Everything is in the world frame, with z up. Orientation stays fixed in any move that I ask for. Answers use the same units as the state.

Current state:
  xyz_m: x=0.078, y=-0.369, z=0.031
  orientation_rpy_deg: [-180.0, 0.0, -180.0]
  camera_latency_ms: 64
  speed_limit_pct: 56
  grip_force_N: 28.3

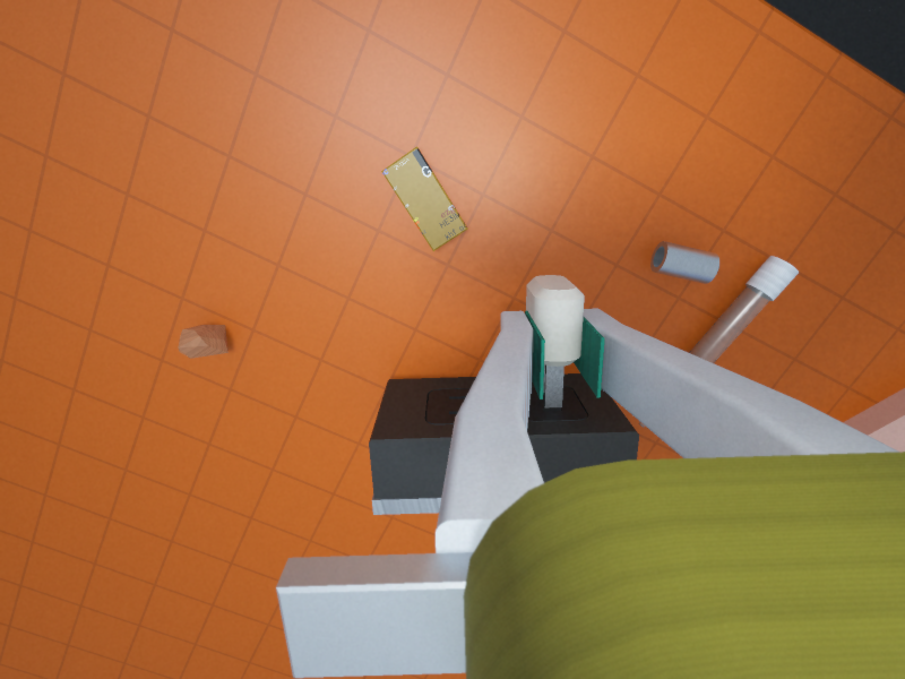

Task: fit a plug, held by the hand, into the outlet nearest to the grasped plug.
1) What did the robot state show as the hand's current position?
x=0.078, y=-0.369, z=0.031

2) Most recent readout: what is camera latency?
64 ms
